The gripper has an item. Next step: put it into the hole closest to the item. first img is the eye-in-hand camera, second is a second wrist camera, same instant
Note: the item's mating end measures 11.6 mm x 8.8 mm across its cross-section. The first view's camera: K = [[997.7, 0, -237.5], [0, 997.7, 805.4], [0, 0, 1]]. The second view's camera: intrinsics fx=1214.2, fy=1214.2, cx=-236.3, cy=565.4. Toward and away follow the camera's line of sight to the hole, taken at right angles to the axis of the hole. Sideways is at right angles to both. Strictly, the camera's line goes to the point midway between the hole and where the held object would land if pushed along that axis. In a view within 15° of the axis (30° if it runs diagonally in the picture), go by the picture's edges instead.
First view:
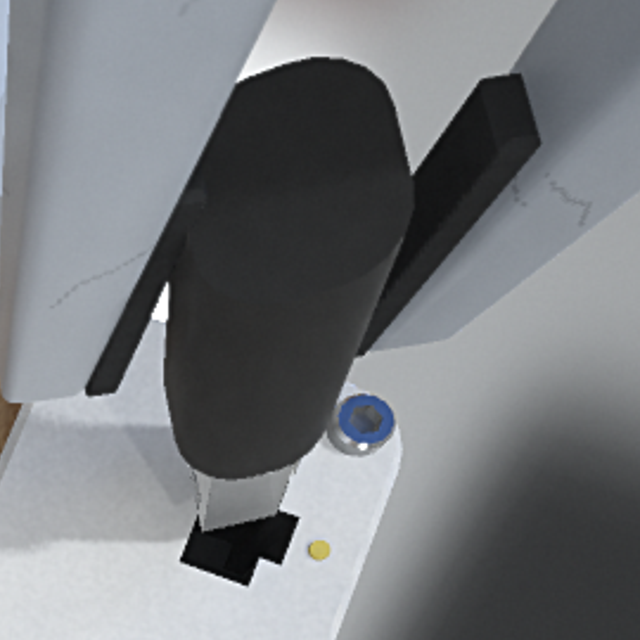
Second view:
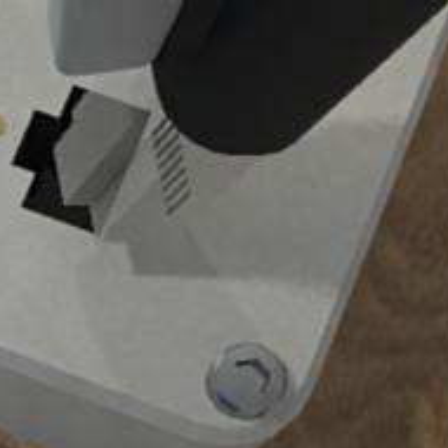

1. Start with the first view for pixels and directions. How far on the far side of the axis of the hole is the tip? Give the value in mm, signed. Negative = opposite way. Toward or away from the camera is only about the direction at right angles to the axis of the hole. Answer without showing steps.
1.7

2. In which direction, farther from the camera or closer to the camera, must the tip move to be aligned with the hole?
closer

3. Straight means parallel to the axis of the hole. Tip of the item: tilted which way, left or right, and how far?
10° to the right

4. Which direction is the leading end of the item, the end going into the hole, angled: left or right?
right

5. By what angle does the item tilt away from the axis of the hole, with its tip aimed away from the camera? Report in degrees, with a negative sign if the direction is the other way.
13

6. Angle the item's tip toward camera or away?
toward

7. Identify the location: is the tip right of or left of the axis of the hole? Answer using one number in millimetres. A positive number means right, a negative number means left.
-3.8

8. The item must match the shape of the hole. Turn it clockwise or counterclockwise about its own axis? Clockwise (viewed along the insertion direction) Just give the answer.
clockwise

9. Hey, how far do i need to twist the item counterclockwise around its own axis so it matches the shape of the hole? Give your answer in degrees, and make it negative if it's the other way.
-30

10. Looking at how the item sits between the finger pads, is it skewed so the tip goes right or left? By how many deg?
right, 16°
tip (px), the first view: (227, 468)
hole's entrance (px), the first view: (234, 521)
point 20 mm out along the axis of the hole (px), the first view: (329, 411)
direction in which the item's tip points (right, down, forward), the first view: [0.34, 0.10, 0.93]
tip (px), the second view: (120, 177)
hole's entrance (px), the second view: (86, 159)
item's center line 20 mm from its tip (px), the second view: (263, 16)
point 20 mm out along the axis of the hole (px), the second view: (138, 15)
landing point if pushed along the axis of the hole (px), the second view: (110, 199)
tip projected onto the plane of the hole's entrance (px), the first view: (212, 487)

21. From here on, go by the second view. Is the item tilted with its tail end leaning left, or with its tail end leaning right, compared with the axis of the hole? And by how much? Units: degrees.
right, 13°

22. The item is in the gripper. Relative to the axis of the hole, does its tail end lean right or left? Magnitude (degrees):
right, 13°
